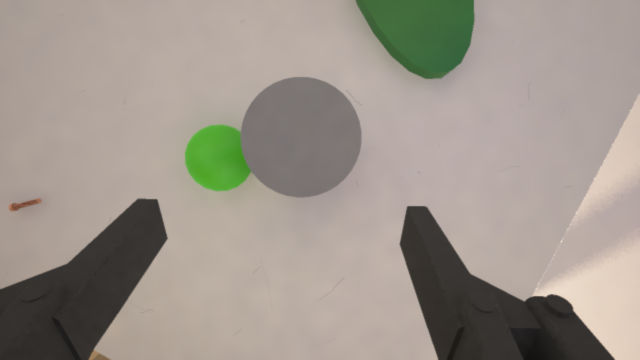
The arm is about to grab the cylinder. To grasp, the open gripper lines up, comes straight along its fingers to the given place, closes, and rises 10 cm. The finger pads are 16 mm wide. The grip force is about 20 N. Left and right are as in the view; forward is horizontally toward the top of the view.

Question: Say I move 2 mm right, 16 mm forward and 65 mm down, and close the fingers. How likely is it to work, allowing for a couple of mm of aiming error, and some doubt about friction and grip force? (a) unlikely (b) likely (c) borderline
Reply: a

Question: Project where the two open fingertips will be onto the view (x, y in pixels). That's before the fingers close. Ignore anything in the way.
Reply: (227, 175) and (372, 179)
